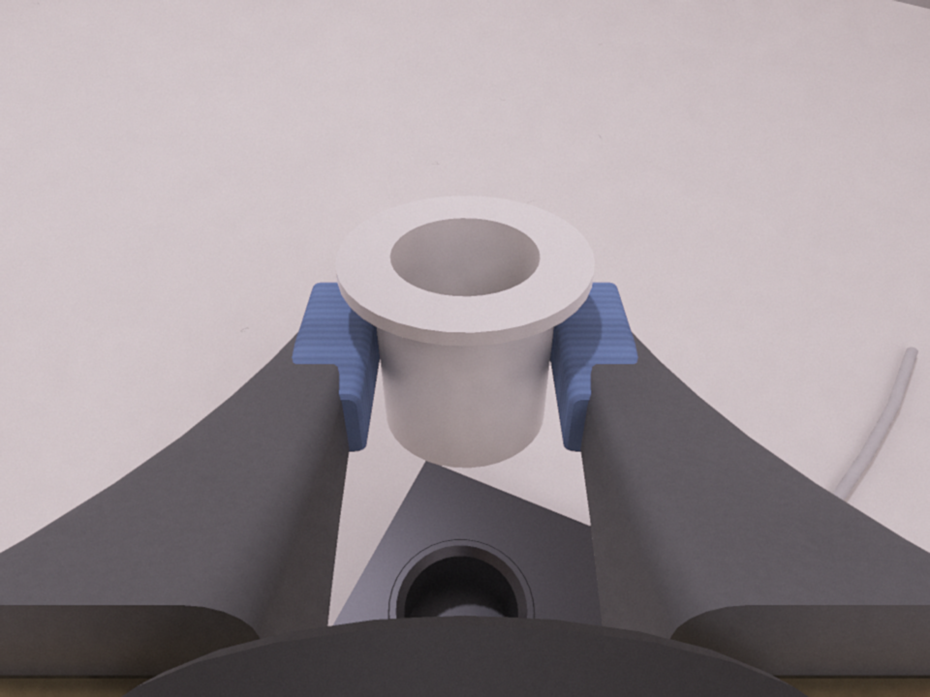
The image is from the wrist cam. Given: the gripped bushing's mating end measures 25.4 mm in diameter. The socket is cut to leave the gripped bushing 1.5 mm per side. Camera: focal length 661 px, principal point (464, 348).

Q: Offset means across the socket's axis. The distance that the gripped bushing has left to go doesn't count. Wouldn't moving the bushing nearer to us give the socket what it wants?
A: Yes
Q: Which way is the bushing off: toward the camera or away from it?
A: Away from the camera, 2.0 mm.
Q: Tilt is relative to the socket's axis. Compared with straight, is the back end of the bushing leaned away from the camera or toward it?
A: Away from the camera
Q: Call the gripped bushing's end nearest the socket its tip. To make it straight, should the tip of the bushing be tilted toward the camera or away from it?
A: The tip should be tilted 8.3° away from the camera.
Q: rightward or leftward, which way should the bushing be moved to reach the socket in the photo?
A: rightward
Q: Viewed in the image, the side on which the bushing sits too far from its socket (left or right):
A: Left
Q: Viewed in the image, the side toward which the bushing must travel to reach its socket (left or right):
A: Right
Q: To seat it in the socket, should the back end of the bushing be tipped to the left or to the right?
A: right
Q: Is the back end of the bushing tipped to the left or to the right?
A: left
